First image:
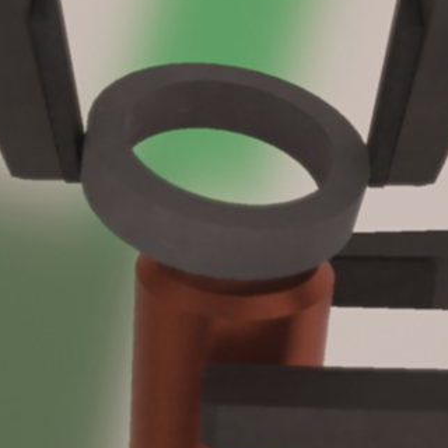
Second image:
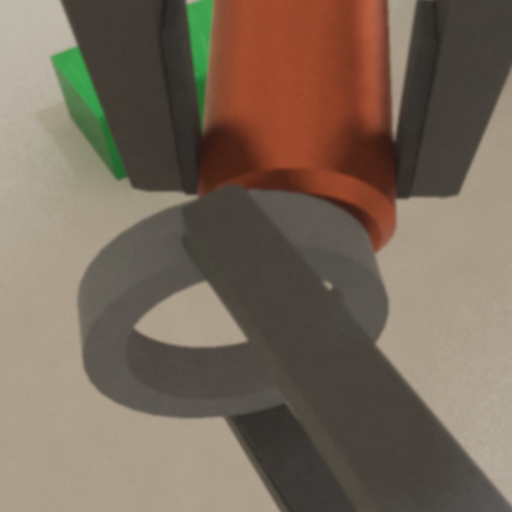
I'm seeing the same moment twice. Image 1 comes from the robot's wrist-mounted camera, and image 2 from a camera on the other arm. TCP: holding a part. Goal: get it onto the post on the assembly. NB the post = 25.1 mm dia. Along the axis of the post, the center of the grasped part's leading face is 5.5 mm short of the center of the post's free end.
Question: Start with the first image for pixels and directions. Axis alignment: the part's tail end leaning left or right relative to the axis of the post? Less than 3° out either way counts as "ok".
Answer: right
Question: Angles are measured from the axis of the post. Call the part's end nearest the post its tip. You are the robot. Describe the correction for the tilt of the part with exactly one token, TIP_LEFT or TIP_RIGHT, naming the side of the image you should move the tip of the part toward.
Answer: TIP_RIGHT
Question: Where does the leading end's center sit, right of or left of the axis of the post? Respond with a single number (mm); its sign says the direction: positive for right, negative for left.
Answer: -2.5
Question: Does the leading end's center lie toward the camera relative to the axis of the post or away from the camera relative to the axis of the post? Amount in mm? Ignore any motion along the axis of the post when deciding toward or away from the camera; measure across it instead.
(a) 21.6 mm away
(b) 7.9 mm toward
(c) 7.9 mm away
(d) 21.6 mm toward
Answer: c
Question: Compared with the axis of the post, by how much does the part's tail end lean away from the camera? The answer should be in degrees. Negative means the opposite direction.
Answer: -12.3
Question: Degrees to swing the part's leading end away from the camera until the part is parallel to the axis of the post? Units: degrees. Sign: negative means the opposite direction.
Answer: -12.3
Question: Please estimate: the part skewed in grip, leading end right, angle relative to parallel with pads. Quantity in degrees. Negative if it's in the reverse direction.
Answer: -9.2
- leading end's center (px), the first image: [221, 187]
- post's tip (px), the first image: [236, 254]
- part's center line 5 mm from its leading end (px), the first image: [228, 156]
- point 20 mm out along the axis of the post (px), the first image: [247, 104]
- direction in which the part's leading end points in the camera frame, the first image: [-0.22, 0.79, 0.57]
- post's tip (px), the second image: [297, 238]
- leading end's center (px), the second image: [230, 285]
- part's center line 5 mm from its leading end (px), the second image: [237, 319]
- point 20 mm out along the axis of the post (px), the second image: [294, 388]
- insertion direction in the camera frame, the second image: [-0.04, -0.84, 0.54]
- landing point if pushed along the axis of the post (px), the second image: [232, 246]
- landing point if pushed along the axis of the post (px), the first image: [219, 225]
